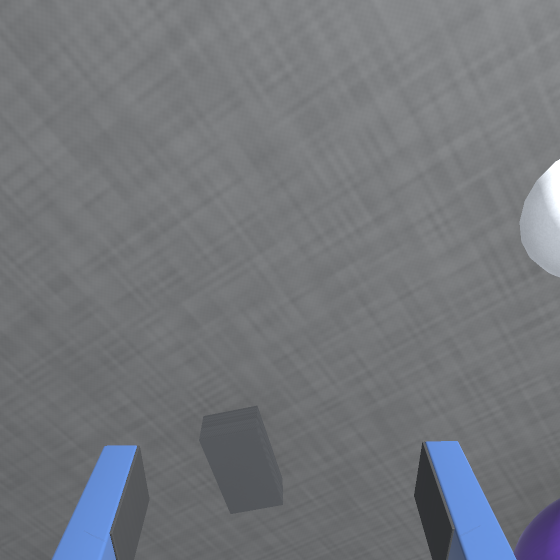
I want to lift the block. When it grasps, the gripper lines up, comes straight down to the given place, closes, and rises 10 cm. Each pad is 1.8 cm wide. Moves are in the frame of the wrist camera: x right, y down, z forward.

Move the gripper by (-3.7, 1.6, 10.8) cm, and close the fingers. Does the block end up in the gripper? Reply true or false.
false

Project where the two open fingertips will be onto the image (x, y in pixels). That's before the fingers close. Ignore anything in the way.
(125, 418) and (272, 416)

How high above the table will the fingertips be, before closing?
0.6 cm
